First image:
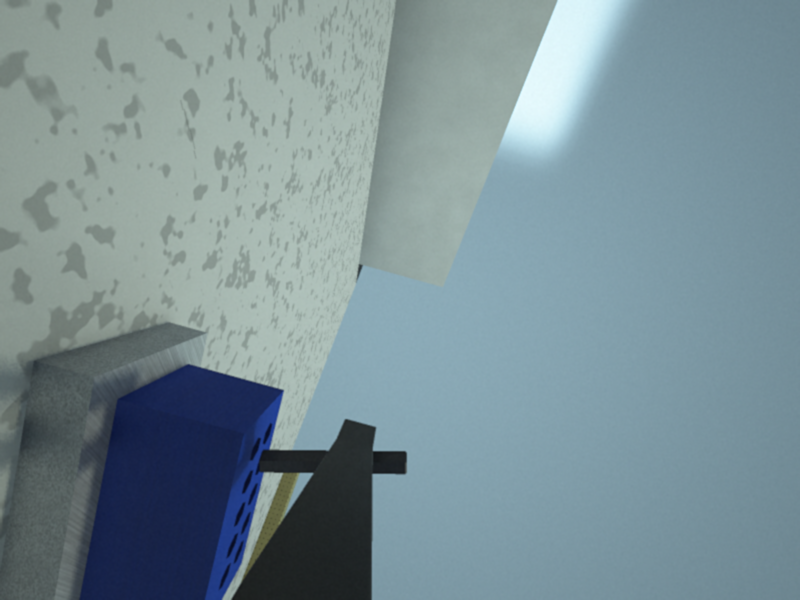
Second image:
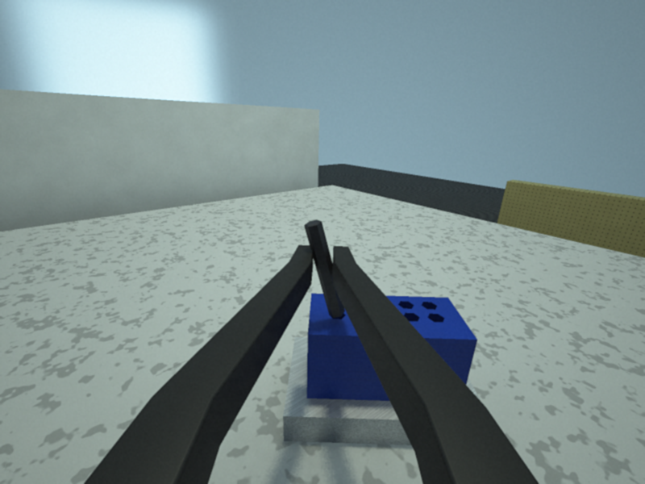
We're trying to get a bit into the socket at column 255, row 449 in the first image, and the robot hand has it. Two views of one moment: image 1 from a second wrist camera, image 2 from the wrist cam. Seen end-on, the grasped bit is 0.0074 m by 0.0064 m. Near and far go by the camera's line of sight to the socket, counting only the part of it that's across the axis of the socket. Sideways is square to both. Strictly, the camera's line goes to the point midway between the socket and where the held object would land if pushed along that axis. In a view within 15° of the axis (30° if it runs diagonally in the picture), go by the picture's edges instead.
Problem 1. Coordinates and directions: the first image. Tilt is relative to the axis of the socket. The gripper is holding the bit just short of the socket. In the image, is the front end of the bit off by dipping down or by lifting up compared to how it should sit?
down

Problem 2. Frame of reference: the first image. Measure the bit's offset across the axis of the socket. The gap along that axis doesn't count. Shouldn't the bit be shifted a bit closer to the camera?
No

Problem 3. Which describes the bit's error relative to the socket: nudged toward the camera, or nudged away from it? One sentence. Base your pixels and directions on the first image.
It's nudged toward the camera.

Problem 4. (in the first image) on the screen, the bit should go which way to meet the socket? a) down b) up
b

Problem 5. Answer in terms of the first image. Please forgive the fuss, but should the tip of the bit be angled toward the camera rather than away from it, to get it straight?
Yes

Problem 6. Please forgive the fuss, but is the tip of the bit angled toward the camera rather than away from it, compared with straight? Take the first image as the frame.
No
